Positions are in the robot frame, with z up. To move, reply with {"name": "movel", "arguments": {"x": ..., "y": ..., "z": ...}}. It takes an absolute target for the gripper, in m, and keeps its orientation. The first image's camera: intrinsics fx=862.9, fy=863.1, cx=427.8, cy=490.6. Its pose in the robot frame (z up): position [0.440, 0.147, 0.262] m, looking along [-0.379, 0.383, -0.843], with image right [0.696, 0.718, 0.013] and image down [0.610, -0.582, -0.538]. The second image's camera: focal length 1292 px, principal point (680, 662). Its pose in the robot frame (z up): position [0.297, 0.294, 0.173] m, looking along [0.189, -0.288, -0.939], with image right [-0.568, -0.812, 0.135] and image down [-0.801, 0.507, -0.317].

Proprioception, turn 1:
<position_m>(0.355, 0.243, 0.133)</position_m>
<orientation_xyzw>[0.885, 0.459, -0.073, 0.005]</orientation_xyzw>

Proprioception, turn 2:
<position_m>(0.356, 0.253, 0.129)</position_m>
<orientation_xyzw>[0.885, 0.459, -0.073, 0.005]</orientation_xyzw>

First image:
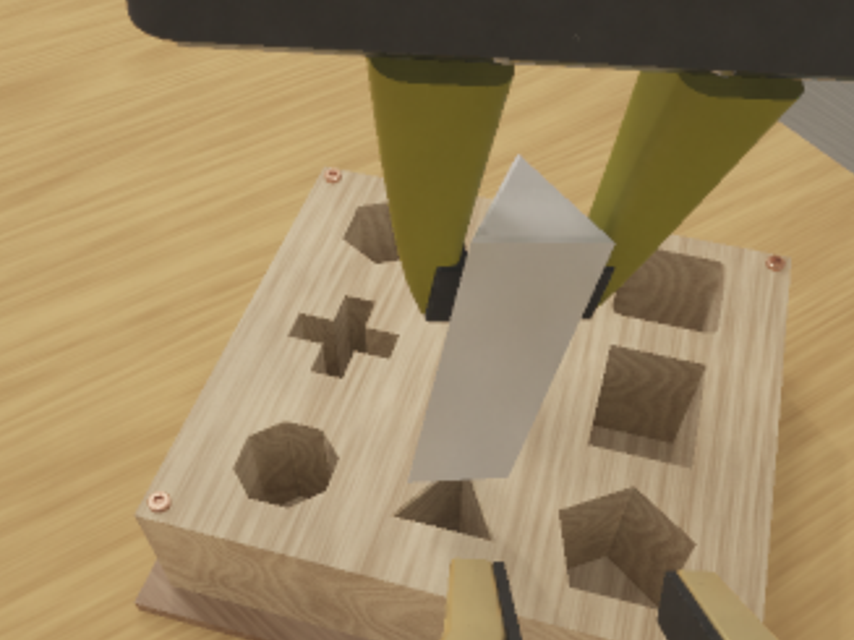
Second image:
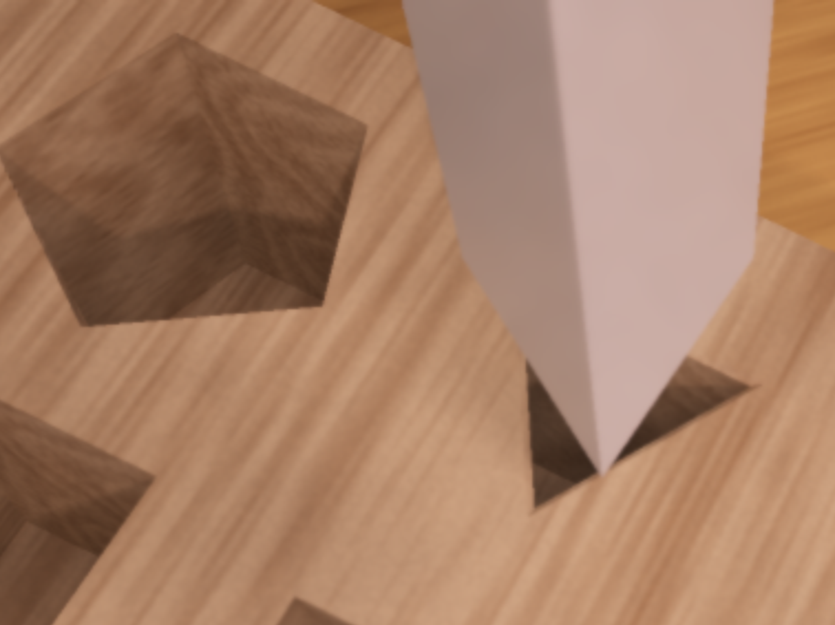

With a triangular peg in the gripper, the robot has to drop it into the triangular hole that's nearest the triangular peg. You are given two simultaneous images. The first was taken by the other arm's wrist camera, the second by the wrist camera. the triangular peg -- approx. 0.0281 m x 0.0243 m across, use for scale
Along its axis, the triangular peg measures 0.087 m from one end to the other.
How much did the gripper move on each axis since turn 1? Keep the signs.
(0.001, 0.010, -0.004)

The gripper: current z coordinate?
0.129
